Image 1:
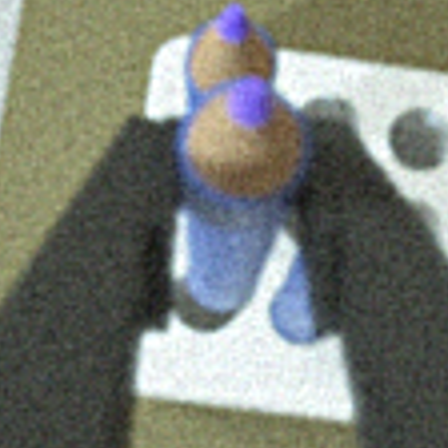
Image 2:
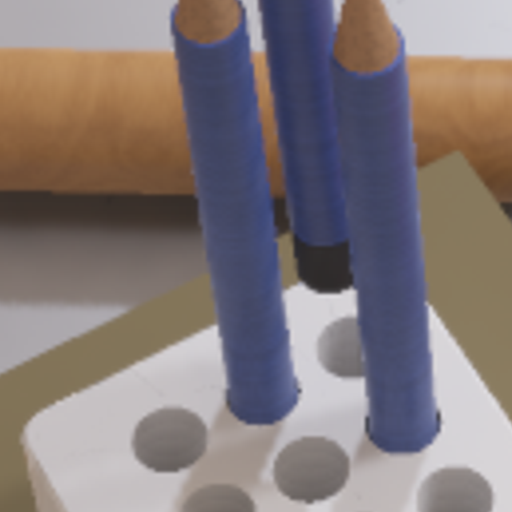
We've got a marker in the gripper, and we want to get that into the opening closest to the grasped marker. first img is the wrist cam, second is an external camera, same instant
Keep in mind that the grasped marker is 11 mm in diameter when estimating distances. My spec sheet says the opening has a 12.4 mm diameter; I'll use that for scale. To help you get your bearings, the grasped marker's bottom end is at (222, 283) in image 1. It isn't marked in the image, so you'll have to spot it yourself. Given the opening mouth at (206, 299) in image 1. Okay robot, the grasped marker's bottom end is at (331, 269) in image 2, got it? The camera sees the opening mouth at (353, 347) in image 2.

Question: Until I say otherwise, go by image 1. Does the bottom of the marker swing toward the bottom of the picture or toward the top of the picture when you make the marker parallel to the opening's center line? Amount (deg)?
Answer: Down, 1°
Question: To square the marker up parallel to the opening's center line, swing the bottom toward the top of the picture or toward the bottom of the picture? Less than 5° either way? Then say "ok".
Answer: ok
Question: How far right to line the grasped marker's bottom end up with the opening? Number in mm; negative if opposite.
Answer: -2.4
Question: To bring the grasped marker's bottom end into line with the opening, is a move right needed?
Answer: No
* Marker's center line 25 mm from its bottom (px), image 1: (225, 265)
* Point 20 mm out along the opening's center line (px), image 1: (207, 286)
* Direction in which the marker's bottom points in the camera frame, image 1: [-0.13, 0.18, 0.97]
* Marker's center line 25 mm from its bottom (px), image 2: (318, 173)
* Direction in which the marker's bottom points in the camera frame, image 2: [0.04, 0.70, 0.71]
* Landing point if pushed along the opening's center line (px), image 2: (341, 354)
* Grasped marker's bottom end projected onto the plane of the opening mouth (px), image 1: (220, 299)
